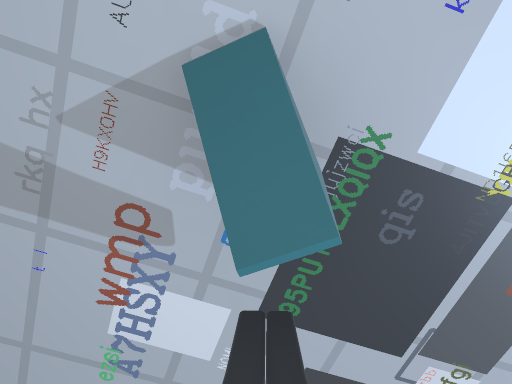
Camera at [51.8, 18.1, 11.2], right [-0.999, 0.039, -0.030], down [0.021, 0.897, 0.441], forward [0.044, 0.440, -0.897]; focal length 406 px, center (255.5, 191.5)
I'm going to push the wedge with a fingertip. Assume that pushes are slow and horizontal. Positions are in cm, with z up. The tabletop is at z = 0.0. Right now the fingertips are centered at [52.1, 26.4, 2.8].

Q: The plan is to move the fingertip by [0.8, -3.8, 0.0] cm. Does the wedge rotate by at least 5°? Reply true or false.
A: true

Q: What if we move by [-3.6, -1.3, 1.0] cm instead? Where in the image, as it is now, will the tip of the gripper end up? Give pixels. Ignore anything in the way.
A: [415, 318]

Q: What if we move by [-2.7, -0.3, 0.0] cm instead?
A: [366, 321]

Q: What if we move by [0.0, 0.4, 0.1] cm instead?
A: [266, 341]

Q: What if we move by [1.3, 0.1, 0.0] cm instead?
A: [219, 332]

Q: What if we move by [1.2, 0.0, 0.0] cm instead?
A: [221, 329]
